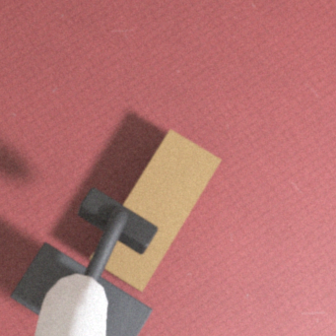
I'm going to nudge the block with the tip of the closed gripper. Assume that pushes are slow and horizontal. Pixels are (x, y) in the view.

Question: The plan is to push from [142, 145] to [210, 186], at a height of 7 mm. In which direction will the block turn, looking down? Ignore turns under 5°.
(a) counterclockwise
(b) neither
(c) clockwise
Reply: c
